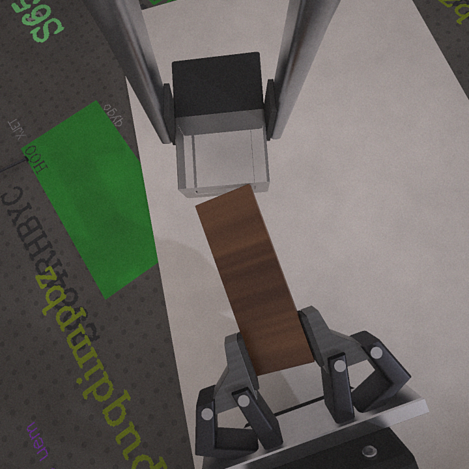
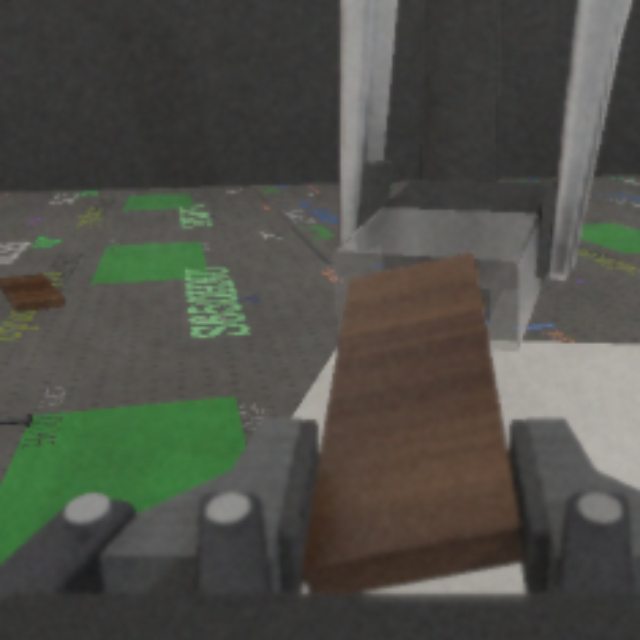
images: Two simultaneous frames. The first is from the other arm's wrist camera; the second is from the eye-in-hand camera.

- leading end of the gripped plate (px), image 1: (222, 195)
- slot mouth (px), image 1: (225, 190)
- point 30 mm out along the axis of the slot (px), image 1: (229, 256)
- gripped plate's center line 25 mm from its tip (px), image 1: (242, 249)
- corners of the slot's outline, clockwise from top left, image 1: (194, 191), (255, 186), (254, 189), (197, 194)
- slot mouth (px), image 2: (423, 300)
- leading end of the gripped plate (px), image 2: (413, 276)
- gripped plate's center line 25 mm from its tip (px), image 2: (413, 337)
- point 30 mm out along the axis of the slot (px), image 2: (377, 368)
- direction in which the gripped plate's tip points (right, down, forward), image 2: [0.00, -0.30, 0.96]
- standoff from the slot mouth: 3.7 mm
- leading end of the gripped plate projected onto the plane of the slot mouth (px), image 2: (418, 270)
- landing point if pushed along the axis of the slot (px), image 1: (222, 187)
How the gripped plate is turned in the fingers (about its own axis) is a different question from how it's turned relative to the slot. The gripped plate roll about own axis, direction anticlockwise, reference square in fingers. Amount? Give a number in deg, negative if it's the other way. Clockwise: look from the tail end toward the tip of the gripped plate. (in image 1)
13
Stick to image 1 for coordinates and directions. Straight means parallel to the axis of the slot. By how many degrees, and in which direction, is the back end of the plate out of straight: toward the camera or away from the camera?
2°, away from the camera
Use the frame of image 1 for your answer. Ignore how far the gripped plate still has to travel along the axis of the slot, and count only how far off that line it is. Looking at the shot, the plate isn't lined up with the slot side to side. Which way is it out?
Left
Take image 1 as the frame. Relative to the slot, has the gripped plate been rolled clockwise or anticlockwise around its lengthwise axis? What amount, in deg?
10° anticlockwise
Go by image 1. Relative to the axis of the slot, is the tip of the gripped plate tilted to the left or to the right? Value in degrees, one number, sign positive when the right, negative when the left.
-16
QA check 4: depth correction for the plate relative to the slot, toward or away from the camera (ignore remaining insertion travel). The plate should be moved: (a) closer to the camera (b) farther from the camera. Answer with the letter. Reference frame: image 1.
b
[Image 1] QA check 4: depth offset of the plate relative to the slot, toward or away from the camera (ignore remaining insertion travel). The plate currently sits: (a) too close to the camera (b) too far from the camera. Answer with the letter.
a
